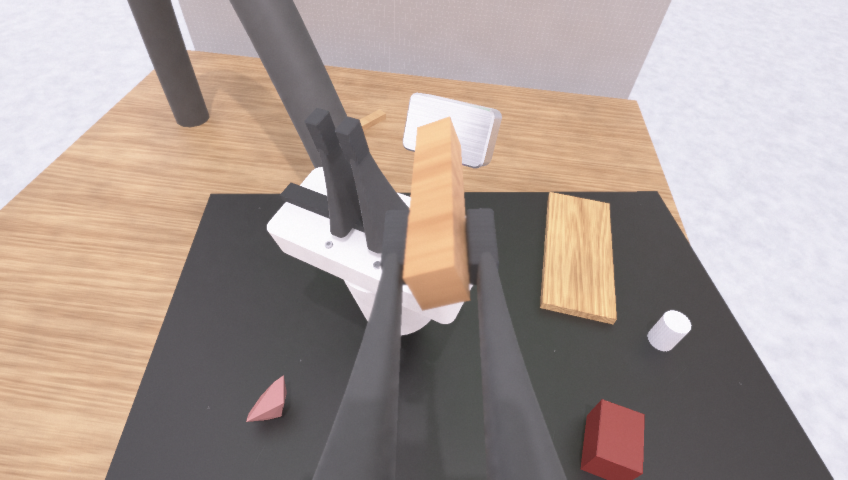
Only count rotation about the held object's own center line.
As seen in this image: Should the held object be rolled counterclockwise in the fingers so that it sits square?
No
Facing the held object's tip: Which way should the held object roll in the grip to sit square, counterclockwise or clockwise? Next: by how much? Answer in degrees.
19° counterclockwise
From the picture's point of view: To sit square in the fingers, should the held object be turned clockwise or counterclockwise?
Clockwise
